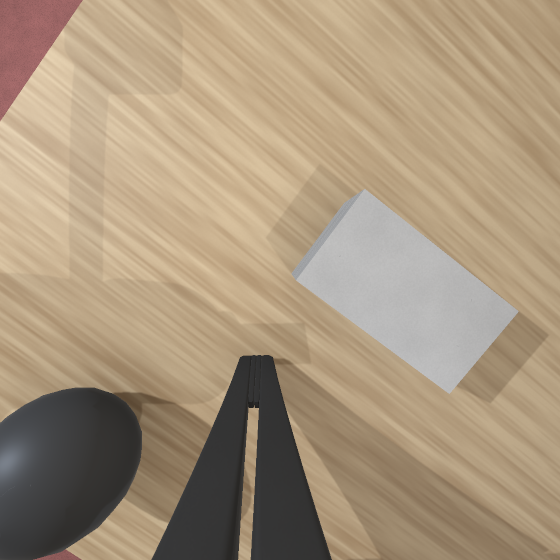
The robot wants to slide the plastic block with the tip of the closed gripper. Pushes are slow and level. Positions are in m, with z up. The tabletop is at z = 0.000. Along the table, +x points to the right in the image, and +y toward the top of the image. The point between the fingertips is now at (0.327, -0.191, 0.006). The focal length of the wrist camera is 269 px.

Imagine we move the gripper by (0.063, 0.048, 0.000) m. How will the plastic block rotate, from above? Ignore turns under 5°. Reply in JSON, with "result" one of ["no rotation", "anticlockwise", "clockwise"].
{"result": "clockwise"}
